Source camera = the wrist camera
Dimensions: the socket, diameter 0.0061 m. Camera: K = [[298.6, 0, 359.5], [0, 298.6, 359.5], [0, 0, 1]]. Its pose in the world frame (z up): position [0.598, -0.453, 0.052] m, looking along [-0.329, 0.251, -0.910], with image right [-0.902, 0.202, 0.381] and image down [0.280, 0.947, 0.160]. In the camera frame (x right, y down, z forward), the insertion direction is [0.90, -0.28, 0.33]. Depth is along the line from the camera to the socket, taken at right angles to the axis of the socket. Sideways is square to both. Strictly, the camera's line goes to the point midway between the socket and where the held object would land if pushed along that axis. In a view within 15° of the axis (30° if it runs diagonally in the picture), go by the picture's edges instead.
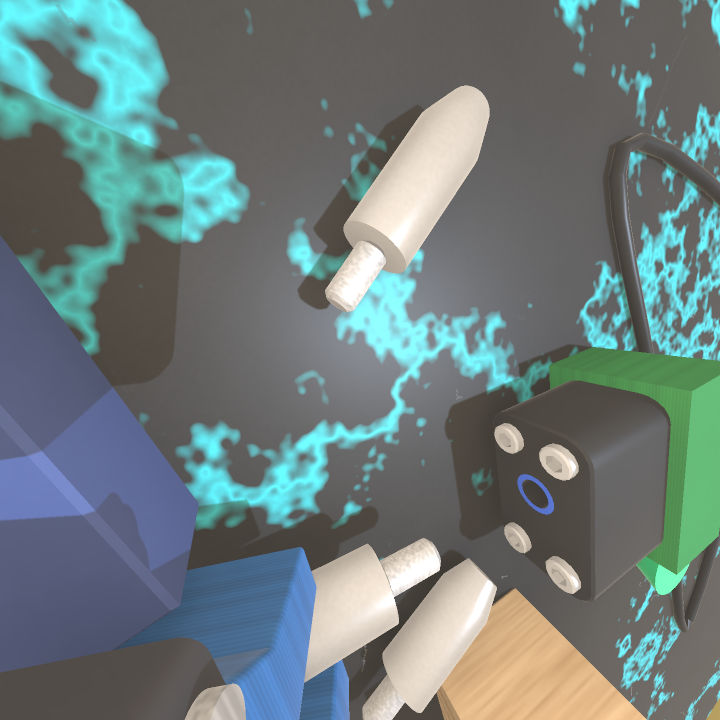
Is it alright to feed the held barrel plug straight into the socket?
Yes. It's lined up and straight, so slide it straight in.
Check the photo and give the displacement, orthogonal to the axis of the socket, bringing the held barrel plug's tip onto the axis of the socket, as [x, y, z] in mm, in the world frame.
[0.0, 0.6, -0.1]
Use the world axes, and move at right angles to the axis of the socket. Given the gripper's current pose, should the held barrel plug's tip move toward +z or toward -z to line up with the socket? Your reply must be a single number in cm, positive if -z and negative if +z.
0.01
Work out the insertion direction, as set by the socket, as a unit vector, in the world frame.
[-1.00, 0.00, 0.00]
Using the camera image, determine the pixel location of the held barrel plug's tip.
[434, 552]
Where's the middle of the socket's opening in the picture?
[534, 493]
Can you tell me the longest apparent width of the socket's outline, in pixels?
35
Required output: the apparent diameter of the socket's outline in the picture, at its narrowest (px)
17
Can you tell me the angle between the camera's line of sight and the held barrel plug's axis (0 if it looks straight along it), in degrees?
70
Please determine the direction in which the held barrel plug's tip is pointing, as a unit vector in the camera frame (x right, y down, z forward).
[0.91, -0.24, 0.34]
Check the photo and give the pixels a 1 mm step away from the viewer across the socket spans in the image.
2.8
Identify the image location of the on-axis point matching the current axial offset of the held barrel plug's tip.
[434, 554]
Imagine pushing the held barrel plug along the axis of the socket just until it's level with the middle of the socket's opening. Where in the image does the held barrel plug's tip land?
[534, 491]
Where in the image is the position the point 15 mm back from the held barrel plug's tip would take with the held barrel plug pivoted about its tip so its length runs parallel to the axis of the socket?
[360, 596]
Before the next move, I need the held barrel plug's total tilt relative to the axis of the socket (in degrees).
2
